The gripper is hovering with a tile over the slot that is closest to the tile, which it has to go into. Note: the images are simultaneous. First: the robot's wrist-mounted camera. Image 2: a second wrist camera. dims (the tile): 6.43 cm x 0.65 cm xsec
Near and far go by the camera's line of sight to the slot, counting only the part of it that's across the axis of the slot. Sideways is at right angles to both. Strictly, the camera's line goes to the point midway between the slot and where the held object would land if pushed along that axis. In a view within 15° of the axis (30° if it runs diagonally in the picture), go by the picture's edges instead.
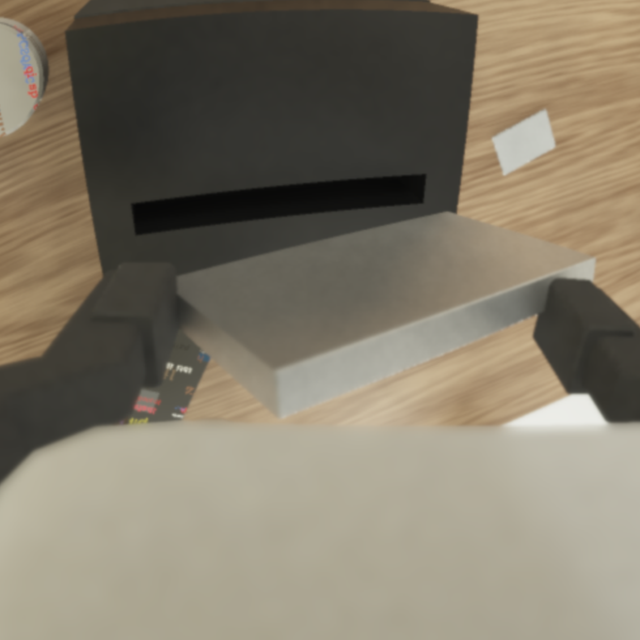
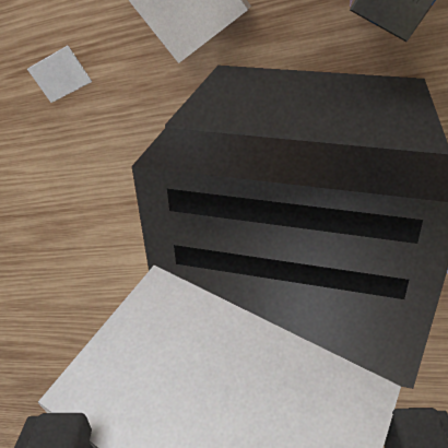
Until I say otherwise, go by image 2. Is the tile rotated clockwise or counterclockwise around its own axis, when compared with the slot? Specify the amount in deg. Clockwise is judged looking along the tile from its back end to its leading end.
1° clockwise
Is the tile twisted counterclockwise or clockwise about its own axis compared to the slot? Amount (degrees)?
1° clockwise
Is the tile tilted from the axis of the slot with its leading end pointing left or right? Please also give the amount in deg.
16° right
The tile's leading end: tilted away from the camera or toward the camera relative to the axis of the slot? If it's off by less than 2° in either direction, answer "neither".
Toward
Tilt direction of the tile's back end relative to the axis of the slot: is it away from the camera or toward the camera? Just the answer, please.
Away
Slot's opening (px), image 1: (286, 200)
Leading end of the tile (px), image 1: (324, 255)
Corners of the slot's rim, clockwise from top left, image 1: (130, 203), (426, 173), (423, 203), (135, 235)
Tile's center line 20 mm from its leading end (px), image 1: (392, 285)
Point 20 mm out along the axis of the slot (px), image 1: (311, 242)
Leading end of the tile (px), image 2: (262, 324)
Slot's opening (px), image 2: (285, 271)
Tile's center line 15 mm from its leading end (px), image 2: (229, 382)
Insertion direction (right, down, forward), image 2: [0.21, -0.48, 0.85]
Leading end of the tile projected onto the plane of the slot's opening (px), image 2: (276, 263)
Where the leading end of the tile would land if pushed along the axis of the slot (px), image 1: (296, 210)
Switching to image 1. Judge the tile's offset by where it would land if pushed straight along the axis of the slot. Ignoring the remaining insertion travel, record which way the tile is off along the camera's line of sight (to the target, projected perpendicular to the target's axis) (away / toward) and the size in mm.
Away, 3.3 mm
